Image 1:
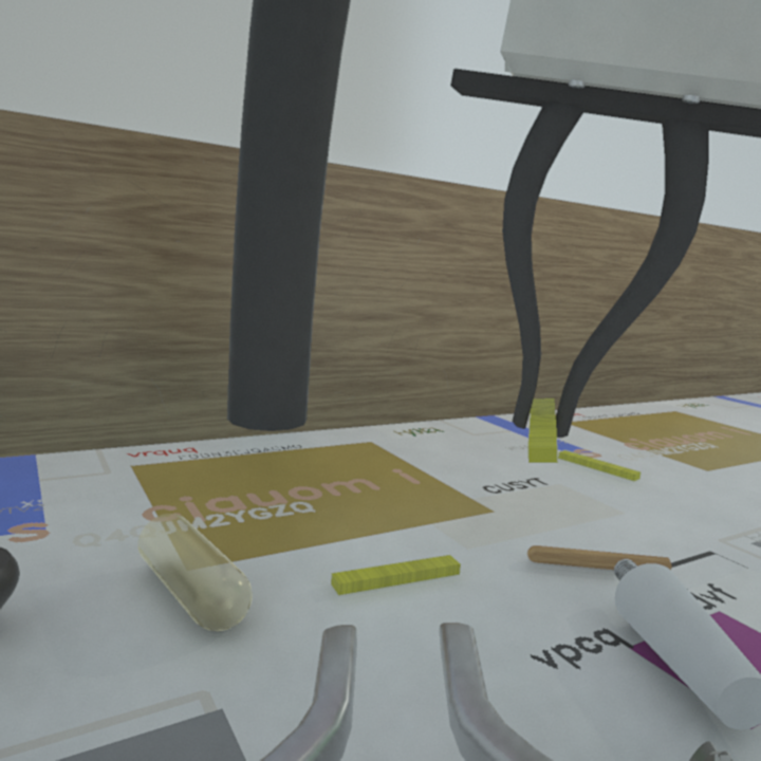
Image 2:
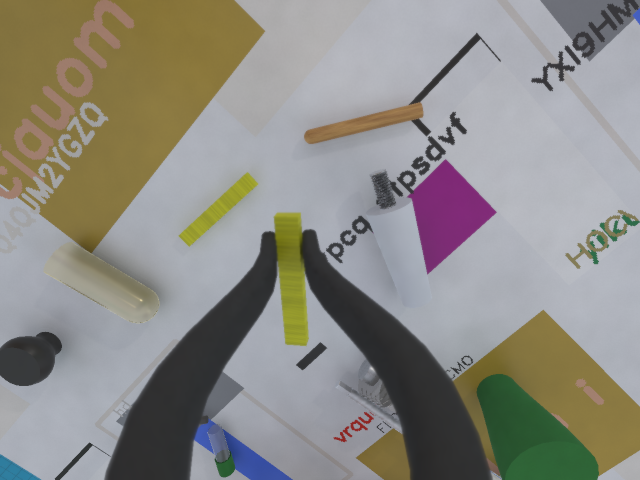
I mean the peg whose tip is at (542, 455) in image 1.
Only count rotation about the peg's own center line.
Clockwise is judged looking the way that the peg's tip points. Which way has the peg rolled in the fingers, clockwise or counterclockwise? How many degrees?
15.5 deg clockwise
